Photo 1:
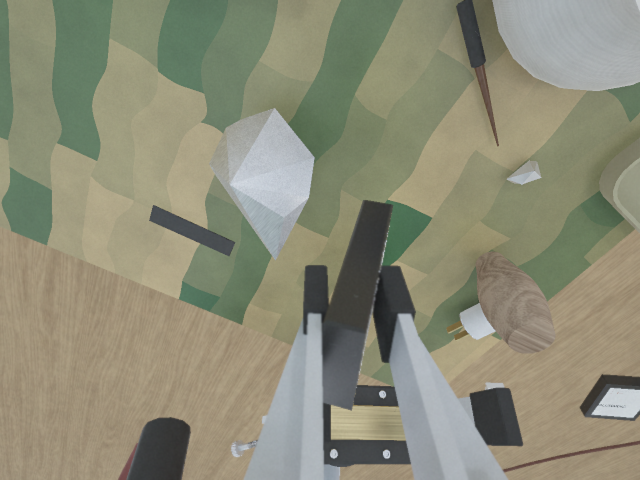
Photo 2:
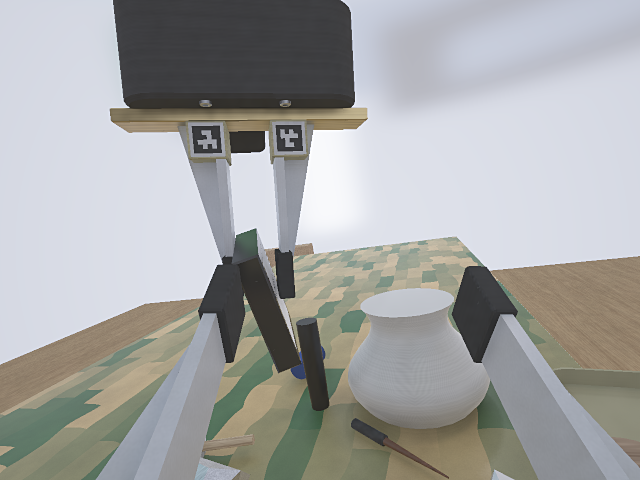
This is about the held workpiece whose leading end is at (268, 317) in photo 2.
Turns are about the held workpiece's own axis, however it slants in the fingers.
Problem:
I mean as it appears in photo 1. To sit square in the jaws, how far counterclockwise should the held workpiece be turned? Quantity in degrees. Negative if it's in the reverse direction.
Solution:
+16.1
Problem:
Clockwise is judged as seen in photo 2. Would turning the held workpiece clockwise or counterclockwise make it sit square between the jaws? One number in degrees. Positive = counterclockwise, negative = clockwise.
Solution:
-16.1
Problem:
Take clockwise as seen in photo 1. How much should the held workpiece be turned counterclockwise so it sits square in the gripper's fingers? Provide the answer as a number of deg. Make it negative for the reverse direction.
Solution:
+16.1
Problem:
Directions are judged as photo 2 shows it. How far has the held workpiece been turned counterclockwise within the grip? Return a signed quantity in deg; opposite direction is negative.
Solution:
+16.1
